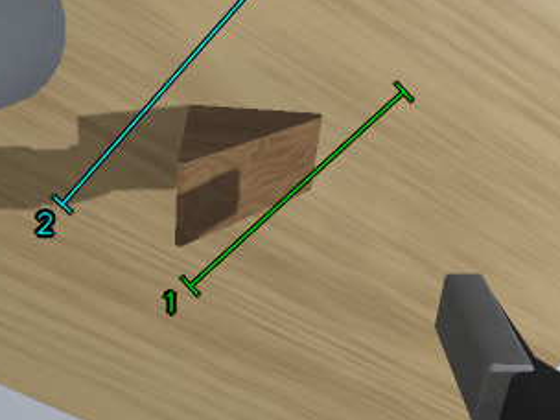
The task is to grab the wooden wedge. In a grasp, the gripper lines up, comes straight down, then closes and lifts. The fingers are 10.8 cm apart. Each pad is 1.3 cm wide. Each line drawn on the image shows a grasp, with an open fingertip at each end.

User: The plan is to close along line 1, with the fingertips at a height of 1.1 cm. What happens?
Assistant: It slips out of the fingers as they lift.
